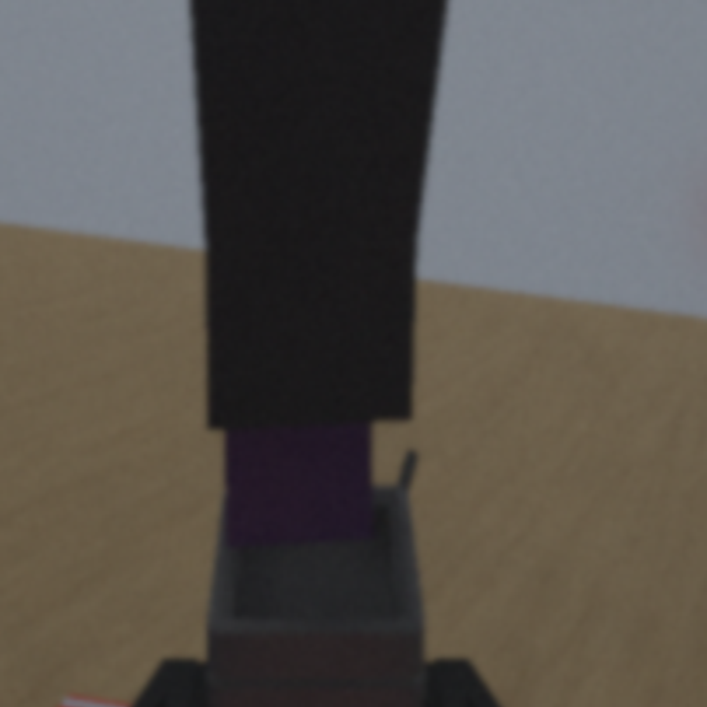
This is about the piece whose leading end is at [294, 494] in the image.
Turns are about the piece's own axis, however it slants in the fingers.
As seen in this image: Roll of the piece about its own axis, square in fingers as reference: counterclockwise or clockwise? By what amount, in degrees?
0°

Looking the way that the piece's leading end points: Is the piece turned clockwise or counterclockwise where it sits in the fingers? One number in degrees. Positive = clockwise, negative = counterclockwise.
0
